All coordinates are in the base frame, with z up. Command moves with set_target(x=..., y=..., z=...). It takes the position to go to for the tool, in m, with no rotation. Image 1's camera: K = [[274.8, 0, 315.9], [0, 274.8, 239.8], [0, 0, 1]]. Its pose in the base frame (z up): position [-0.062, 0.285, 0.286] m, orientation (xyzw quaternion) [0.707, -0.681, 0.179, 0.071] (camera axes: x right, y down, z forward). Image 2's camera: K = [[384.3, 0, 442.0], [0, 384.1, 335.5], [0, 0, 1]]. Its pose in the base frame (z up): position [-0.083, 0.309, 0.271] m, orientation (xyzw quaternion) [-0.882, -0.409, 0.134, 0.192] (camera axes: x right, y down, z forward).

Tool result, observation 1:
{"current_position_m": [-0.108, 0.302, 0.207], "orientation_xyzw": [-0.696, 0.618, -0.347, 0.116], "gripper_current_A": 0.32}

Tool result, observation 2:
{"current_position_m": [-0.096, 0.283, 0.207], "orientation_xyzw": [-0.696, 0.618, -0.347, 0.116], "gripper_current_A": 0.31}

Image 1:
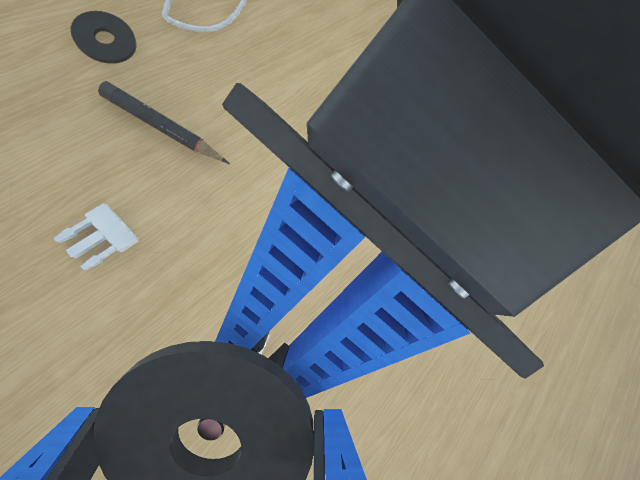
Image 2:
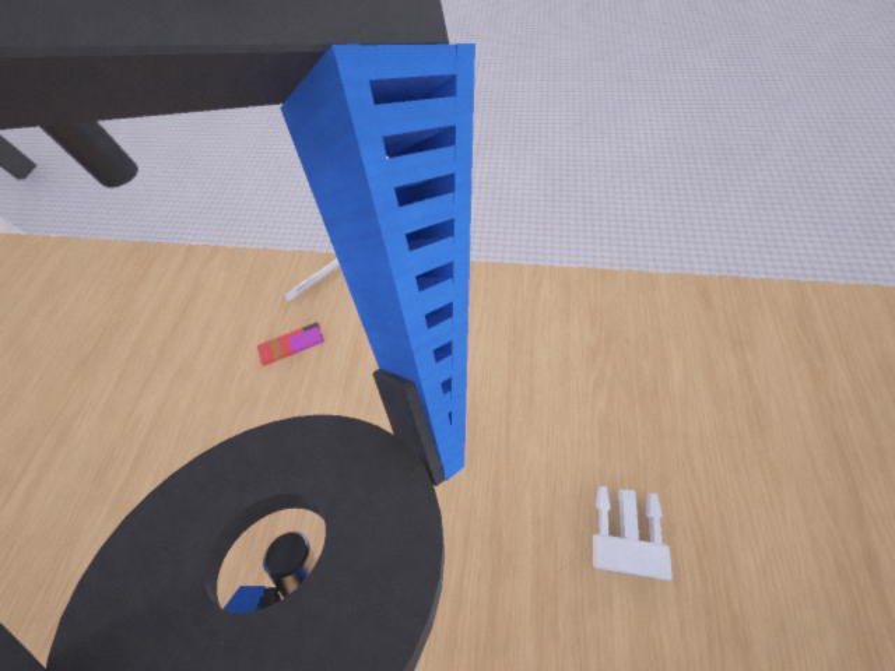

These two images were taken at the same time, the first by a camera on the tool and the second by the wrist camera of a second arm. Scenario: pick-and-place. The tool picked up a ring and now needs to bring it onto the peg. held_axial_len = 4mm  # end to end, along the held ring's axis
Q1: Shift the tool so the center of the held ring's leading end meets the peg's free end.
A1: set_target(x=-0.097, y=0.284, z=0.204)
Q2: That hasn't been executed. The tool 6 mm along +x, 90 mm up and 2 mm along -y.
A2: set_target(x=-0.090, y=0.281, z=0.297)
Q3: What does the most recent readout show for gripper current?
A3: 0.31 A
